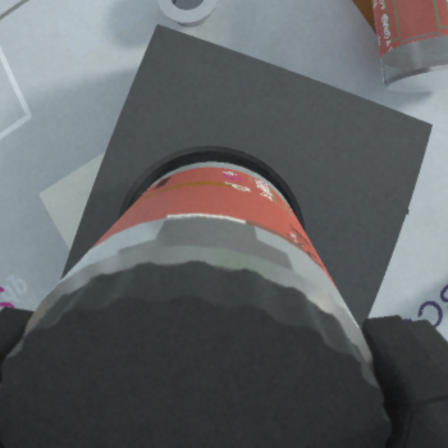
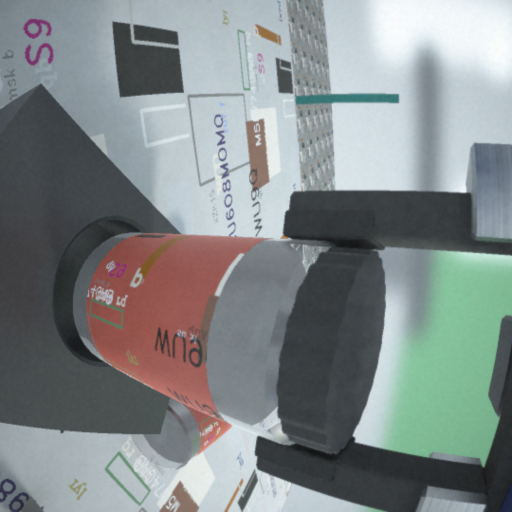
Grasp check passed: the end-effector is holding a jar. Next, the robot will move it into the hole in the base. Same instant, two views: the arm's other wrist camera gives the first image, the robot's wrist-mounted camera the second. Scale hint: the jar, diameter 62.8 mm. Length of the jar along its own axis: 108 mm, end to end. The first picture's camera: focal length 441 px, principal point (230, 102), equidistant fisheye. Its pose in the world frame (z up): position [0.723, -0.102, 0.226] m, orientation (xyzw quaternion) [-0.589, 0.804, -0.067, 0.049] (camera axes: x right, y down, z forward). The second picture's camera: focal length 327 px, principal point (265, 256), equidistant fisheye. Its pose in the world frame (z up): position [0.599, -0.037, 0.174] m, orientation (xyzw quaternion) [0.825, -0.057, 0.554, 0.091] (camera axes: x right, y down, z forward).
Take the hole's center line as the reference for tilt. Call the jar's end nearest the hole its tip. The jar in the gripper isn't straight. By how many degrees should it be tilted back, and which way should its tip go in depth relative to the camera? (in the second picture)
9°, tip toward the camera
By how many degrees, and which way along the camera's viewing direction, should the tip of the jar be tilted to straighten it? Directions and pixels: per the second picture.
9° toward the camera
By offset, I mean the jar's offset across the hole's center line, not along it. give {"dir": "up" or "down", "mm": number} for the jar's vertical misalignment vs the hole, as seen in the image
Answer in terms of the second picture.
{"dir": "down", "mm": 1.6}
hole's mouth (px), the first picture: (209, 241)
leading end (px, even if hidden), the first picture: (212, 245)
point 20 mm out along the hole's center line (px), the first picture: (207, 249)
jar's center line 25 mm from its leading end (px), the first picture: (209, 270)
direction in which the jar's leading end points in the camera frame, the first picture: [0.00, 0.00, 1.00]
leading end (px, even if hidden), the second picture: (129, 299)
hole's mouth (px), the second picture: (115, 293)
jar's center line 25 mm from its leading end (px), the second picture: (164, 309)
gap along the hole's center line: 10.3 mm
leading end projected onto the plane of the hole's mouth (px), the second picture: (115, 296)
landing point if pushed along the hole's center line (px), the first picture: (213, 241)
